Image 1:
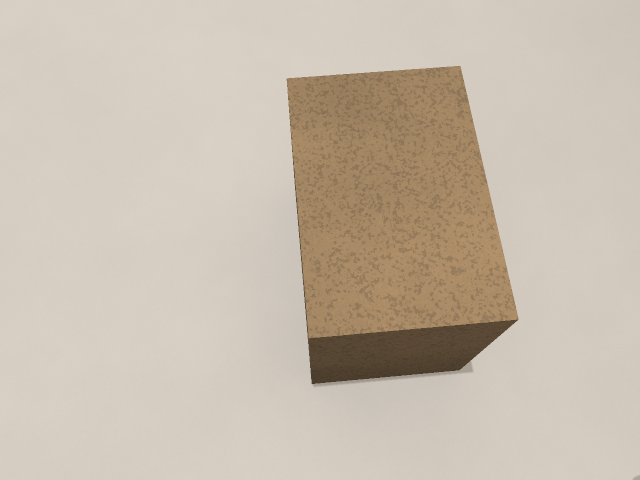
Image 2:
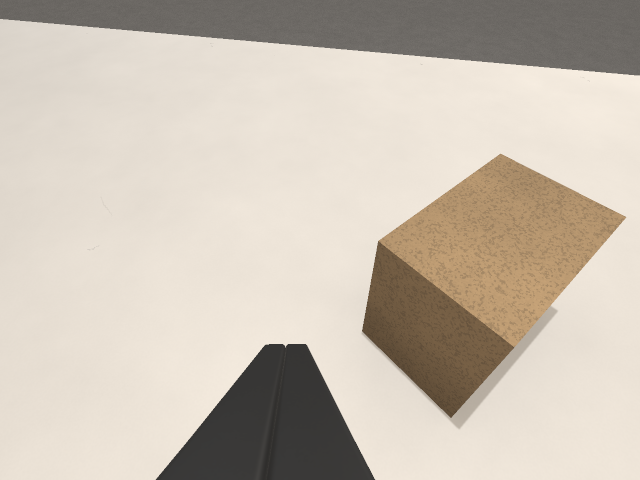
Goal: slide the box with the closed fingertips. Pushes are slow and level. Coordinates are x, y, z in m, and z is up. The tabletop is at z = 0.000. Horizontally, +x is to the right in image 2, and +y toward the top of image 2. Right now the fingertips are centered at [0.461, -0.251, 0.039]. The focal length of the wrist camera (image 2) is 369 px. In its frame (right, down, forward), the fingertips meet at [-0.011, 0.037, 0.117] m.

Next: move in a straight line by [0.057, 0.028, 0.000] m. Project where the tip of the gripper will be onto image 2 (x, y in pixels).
[447, 285]

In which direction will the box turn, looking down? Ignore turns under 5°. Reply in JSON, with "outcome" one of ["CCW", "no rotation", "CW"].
{"outcome": "no rotation"}

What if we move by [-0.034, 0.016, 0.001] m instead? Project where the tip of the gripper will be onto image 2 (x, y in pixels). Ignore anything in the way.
[190, 312]

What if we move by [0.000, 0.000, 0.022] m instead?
[280, 325]

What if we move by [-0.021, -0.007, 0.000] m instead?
[216, 381]
